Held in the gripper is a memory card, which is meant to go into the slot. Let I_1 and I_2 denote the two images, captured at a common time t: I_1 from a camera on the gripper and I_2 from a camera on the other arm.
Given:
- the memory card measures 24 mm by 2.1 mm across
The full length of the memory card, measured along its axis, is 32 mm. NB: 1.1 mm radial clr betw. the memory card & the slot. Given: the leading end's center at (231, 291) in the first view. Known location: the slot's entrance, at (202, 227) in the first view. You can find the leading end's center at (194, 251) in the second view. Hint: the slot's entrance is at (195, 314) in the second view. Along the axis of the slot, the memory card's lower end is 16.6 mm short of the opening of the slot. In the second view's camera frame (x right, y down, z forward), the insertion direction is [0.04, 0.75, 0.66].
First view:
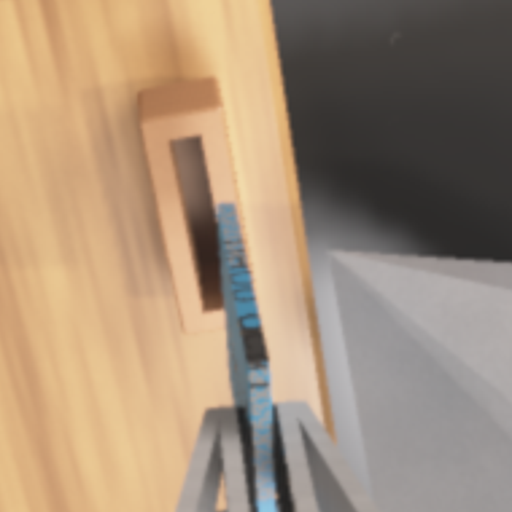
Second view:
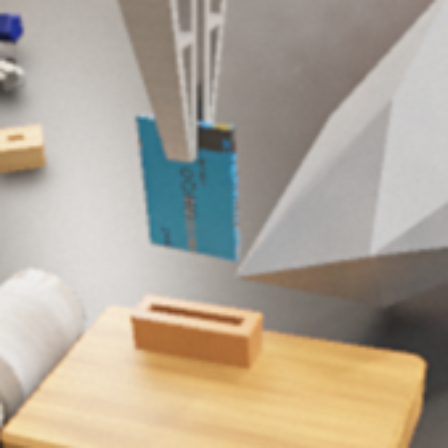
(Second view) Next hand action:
Twist the memory card 6° counterclockwise, as seen from its back end. Move the memory card 0.001 m left and 0.002 m toward the camera. Then guide it straight in.
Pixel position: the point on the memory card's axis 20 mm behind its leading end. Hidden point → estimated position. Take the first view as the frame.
(250, 391)
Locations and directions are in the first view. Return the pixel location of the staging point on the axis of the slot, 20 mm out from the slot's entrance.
(211, 309)
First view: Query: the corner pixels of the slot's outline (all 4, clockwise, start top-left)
(167, 140), (201, 134), (233, 308), (202, 313)
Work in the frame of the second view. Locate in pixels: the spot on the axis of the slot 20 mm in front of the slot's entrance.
(188, 243)
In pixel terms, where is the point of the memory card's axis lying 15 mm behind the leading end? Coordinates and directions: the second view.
(189, 193)
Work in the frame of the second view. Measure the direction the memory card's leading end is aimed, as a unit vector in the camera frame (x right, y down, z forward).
[0.04, 0.76, 0.64]
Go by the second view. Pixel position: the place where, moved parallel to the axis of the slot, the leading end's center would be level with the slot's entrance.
(199, 309)
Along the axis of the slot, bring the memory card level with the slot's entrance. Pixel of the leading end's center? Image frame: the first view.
(222, 224)
